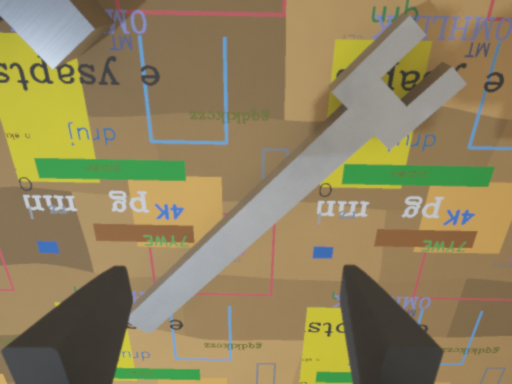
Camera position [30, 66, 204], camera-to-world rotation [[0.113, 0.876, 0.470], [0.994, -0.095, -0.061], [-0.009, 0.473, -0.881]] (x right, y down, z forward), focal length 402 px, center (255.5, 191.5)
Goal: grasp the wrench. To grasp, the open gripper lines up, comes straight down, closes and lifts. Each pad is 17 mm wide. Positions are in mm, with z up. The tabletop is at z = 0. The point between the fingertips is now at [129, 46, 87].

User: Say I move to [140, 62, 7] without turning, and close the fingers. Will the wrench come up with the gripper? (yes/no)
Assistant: no

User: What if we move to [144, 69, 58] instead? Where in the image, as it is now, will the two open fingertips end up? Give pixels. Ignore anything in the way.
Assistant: [206, 260] and [380, 260]

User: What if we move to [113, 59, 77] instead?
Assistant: [158, 228] and [368, 227]

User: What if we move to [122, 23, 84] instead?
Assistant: [68, 268] and [277, 267]

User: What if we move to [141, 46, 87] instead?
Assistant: [138, 307] and [341, 306]

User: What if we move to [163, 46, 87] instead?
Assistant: [151, 345] and [342, 345]

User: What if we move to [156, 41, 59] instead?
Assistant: [151, 288] and [320, 287]

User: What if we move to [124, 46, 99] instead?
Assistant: [116, 294] and [347, 293]

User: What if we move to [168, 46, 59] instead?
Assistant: [167, 304] and [331, 304]
